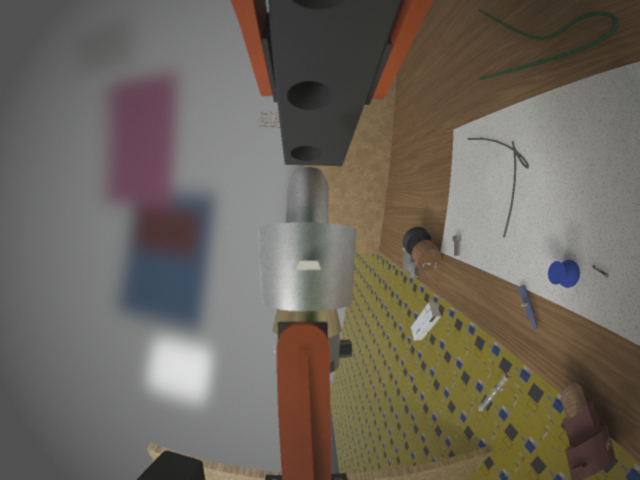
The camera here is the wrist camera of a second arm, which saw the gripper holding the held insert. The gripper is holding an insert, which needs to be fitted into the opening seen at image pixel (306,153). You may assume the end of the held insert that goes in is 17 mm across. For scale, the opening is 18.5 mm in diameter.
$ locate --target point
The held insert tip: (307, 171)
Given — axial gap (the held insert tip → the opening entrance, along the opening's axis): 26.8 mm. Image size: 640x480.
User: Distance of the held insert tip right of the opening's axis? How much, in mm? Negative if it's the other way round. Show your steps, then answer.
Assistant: Tip at (307, 171), opening at (306, 153)
Gap along the axis ≈ 26.8 mm
Pushed straight in, it lands at (308, 120)
Its miss has a component of 1.8 px right
Scale that way ≈ 1.94 px/mm
Offset = 1.8 / 1.94 = 0.9 mm
Answer: 0.9
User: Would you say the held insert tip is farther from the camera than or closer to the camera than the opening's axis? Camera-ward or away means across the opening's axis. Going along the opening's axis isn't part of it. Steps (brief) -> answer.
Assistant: Tip at (307, 171), opening at (306, 153)
Gap along the axis ≈ 26.8 mm
Pushed straight in, it lands at (308, 120)
Its miss has a component of 33.3 px closer to the camera
Scale that way ≈ 1.0 px/mm
Offset = 33.3 / 1.0 = 33.3 mm
Answer: closer
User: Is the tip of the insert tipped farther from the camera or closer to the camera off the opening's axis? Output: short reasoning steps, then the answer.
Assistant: If it were straight, the insert would be seen about 66° from end-on
It's seen about 70° from end-on
Its tail end leans 70 - 66 = 4° farther from the camera, so its tip points closer to the camera
Answer: closer
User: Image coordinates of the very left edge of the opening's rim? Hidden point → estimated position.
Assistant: (290, 153)
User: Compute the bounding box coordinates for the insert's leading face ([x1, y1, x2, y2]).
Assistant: [294, 166, 322, 176]
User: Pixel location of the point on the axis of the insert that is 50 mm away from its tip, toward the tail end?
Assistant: (306, 294)
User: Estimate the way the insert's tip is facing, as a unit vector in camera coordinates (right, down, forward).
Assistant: [0.00, -1.00, 0.08]
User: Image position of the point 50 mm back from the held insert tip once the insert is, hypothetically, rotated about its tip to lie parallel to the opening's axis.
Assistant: (307, 295)
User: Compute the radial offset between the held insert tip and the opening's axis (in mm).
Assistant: 33.3 mm
